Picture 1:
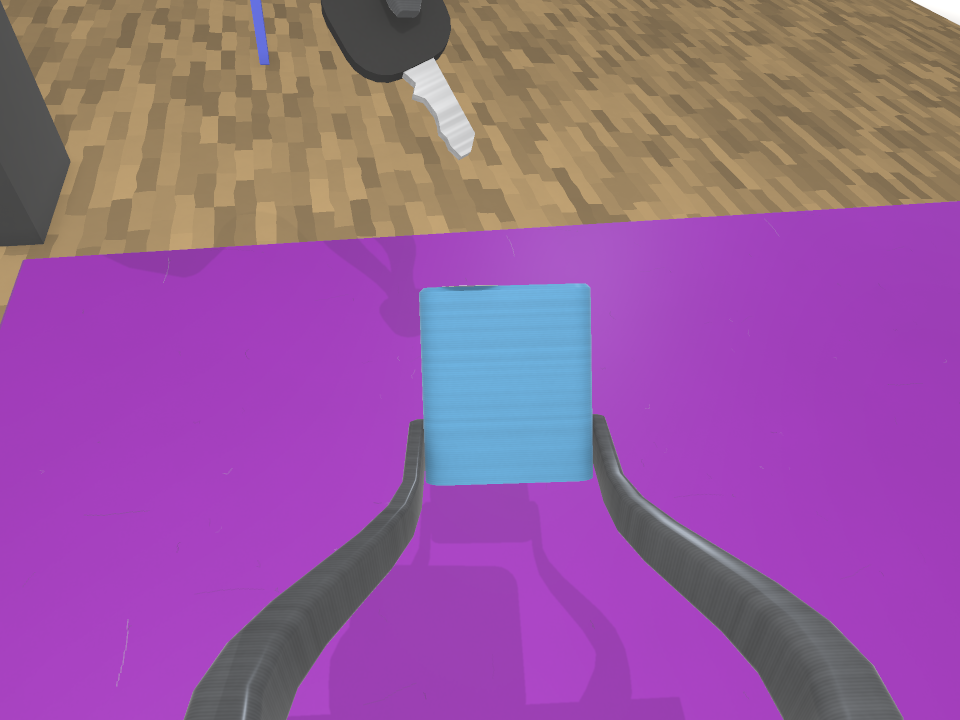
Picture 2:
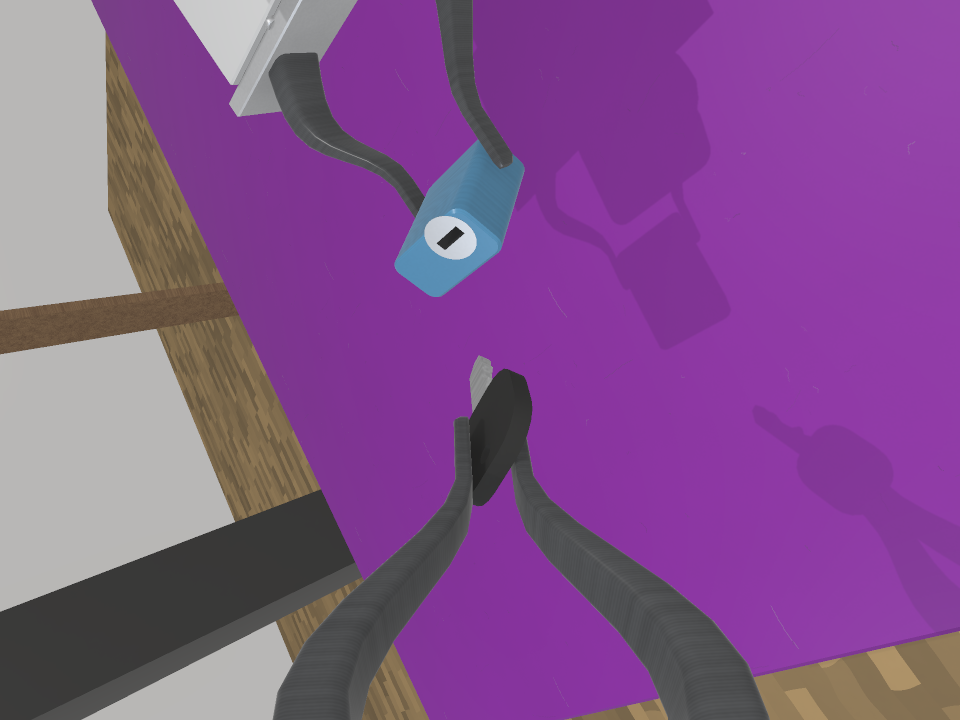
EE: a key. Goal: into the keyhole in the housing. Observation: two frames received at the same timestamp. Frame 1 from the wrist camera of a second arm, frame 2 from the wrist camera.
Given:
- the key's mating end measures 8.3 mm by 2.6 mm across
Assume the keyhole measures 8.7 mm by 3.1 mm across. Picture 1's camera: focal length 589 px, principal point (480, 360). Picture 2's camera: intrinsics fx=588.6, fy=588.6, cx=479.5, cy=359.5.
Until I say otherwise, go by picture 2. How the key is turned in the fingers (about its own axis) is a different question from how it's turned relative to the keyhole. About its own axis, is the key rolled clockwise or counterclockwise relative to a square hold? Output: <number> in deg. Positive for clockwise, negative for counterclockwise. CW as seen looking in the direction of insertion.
+27

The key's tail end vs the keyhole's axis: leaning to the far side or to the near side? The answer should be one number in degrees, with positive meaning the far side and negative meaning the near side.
-28

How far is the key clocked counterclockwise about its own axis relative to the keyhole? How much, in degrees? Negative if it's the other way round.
+15

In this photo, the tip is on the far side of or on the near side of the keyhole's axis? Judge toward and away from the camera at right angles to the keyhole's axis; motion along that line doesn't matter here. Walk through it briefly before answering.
Picture 2: tip at (481, 361), keyhole at (450, 238)
Picture 1: tip at (464, 156), keyhole at (469, 287)
Let g be the gap along the axis, d the offset away from picture 2's camera, and s the offset to the right in picture 2
s ≈ 17.4 mm
In picture 2 it looks 24.7 mm out along the axis: 0.66 g + 0.75 d - 0.06 s = 24.7
In picture 1 it looks 28.7 mm out along the axis: 1.0 g - 0.02 d - 0.04 s = 28.7
Solving: g = 29.6 mm, d = 8.3 mm
Answer: far side

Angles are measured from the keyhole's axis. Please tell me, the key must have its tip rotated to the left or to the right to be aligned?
To the right.

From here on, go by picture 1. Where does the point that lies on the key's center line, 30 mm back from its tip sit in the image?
(393, 28)

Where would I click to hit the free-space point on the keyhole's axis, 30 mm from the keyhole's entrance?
(465, 126)

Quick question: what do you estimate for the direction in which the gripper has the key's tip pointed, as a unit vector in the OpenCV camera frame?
[0.50, 0.85, 0.15]

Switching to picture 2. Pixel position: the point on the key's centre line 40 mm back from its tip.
(494, 456)

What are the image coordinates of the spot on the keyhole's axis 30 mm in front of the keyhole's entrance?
(418, 318)

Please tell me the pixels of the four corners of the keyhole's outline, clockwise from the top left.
(436, 243), (455, 226), (464, 233), (445, 250)

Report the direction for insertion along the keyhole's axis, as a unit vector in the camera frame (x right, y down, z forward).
[0.21, -0.75, 0.62]

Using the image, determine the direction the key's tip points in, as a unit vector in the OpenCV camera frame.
[-0.06, -0.44, 0.90]

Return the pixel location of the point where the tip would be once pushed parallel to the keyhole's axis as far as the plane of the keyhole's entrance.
(503, 280)

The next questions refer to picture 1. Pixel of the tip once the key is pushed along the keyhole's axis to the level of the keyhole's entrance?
(468, 291)

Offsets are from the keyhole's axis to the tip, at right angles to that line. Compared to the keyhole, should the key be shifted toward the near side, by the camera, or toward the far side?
Toward the near side, 19.2 mm.

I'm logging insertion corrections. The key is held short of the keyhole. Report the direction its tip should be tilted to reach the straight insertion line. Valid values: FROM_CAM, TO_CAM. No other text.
TO_CAM

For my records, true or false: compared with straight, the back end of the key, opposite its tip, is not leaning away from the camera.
True
